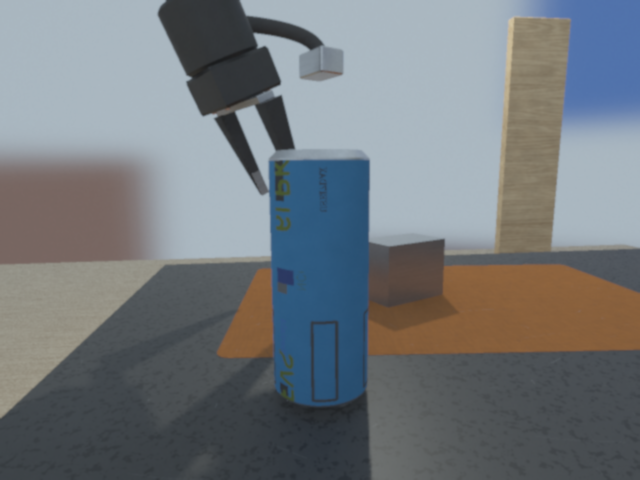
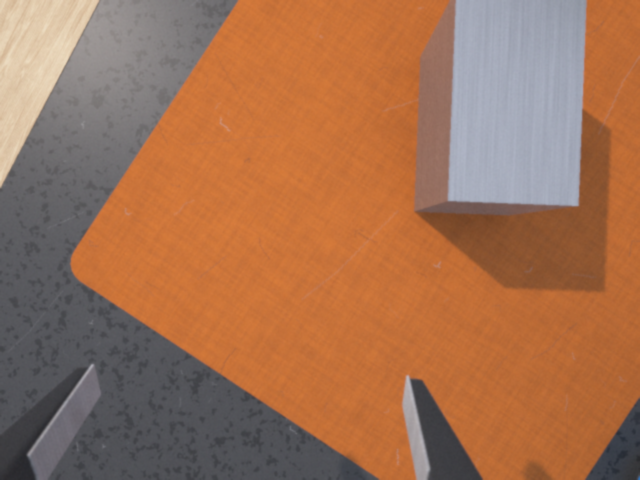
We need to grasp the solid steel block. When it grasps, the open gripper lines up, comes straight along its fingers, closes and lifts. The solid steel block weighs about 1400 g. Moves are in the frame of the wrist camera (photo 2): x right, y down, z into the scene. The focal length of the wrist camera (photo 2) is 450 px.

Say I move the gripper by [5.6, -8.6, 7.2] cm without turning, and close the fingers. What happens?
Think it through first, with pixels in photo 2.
Open fingertips: [321, 113] and [508, 118]
Their height above the table: 2.7 cm
Way in: a finger hits the solid steel block at [543, 150].
Answer: A finger hits the solid steel block on the way in.

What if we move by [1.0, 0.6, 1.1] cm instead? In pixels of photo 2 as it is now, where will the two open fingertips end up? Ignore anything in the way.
[152, 387] and [432, 397]

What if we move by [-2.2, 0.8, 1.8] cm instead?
[51, 388] and [314, 397]

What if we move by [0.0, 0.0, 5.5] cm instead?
[171, 333] and [376, 340]

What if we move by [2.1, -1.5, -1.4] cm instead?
[165, 329] and [513, 341]

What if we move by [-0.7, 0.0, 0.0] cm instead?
[69, 379] and [375, 390]

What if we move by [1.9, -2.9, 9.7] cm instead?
[242, 251] and [405, 256]
